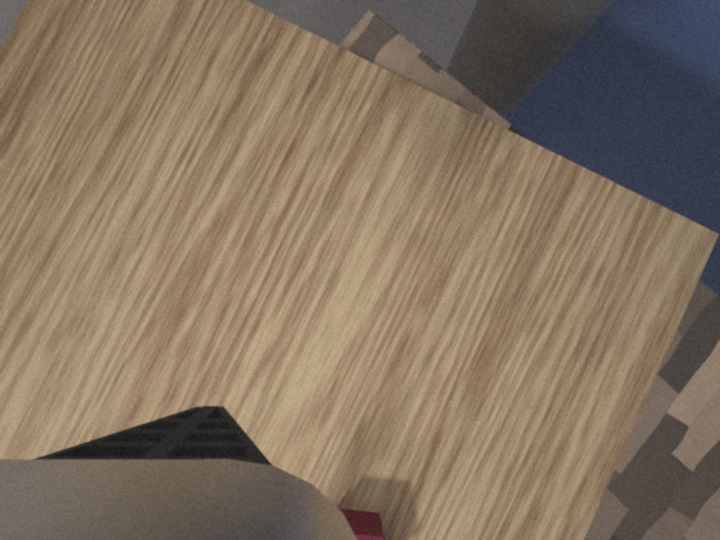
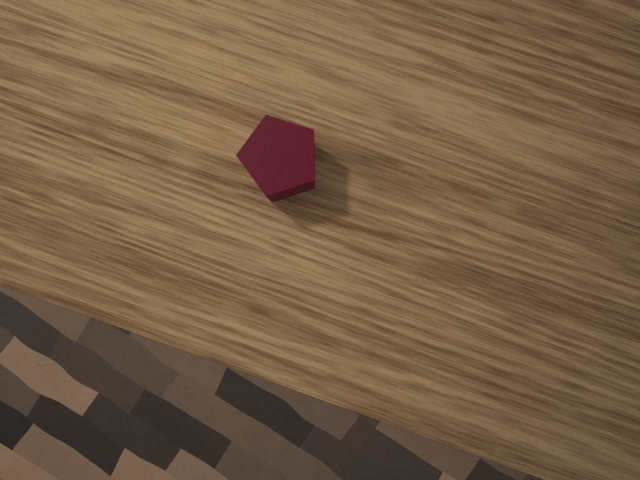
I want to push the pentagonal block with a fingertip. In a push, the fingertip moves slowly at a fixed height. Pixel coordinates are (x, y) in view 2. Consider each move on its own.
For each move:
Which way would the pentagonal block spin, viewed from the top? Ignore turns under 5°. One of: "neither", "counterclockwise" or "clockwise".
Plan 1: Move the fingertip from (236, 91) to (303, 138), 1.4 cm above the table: clockwise
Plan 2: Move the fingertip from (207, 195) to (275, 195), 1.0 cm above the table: counterclockwise
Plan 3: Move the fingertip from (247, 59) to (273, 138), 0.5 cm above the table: neither
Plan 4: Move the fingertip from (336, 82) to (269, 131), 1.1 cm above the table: counterclockwise
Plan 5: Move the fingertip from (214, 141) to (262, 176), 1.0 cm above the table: counterclockwise
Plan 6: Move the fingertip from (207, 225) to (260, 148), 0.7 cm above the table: clockwise
